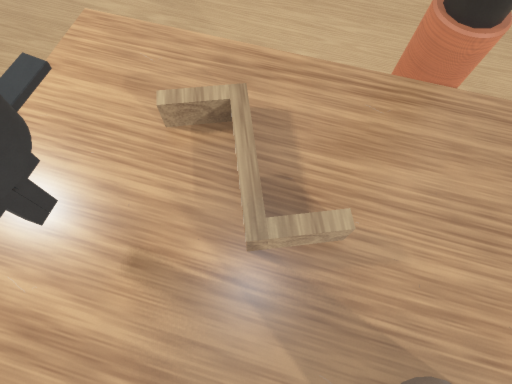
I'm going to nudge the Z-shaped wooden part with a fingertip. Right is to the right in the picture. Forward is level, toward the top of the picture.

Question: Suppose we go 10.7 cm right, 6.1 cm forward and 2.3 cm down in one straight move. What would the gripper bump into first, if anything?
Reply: Nothing
